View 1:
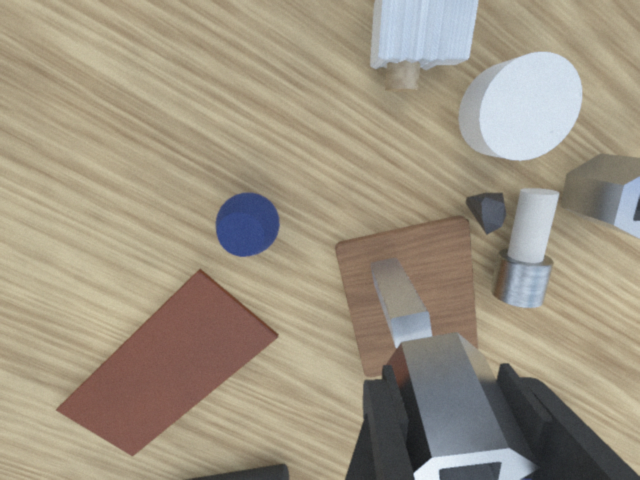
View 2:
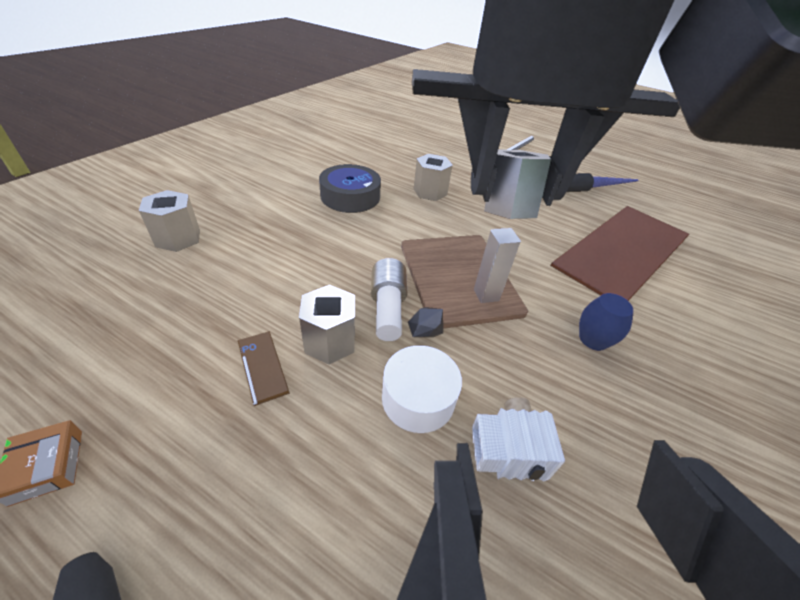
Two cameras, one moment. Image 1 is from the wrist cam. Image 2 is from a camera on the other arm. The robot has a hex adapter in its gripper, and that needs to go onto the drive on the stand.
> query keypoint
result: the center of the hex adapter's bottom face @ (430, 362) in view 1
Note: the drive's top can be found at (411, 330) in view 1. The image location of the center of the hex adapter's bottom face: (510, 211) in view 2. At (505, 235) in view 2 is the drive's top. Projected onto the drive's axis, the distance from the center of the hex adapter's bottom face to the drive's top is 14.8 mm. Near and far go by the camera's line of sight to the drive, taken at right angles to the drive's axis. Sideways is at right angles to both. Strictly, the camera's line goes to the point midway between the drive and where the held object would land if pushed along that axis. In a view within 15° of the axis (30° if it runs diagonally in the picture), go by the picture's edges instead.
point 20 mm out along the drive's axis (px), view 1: (431, 375)
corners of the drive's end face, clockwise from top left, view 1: (390, 318), (428, 310), (432, 341), (396, 348)
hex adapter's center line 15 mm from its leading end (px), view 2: (516, 181)
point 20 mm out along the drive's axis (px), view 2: (516, 202)
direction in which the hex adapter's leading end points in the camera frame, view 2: [-0.07, 0.88, 0.46]
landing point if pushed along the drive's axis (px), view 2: (502, 235)
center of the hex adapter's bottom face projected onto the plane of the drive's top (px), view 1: (416, 331)

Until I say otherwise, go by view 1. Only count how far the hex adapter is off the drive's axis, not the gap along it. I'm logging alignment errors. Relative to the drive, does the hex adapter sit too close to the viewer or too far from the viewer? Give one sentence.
It sits too far from the viewer.

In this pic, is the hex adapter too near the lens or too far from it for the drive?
Too far

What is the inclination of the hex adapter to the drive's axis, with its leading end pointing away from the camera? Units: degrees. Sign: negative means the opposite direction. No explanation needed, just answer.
-15

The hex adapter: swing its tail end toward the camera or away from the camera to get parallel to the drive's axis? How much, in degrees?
toward, 15°

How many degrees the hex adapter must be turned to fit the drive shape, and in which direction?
2° clockwise

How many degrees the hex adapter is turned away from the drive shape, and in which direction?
2° counterclockwise

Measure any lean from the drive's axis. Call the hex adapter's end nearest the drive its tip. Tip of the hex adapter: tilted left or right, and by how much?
Right by 6°

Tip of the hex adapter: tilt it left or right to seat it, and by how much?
Left by 6°
